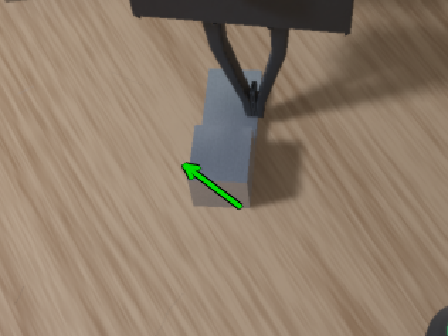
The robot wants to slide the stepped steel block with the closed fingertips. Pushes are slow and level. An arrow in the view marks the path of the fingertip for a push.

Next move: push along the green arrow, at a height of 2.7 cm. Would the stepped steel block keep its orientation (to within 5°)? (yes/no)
no
